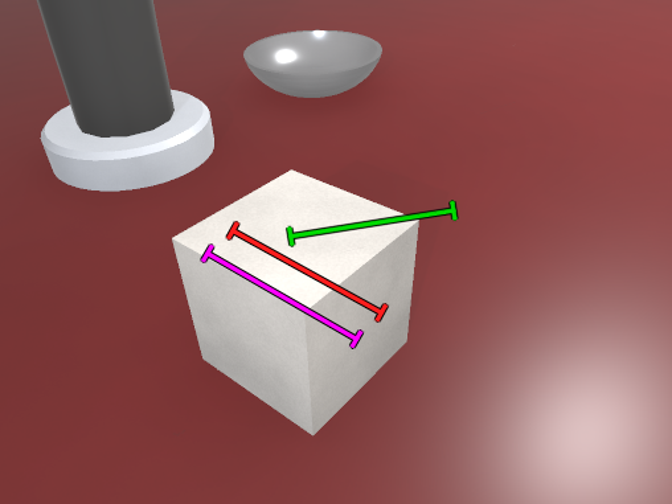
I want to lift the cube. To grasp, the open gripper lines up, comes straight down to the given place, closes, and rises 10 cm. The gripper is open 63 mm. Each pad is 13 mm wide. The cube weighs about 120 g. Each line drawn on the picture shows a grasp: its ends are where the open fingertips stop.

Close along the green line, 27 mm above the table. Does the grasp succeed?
No
